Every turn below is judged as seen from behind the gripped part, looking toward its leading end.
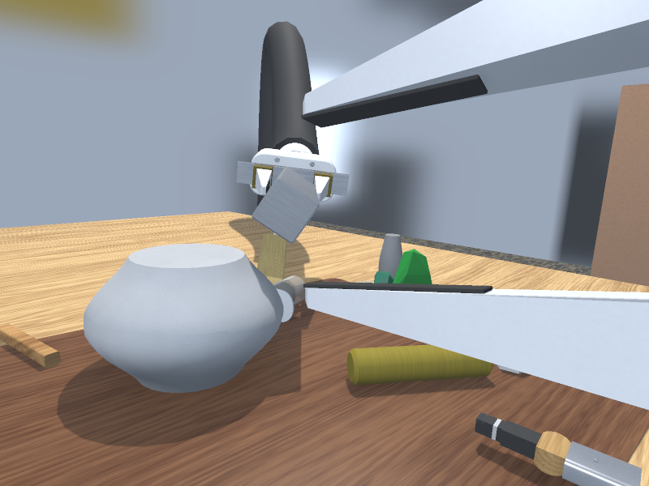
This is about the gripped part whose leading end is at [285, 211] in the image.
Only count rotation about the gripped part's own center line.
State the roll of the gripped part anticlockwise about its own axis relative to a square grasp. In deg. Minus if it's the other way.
28
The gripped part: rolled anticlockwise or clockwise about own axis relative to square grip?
anticlockwise
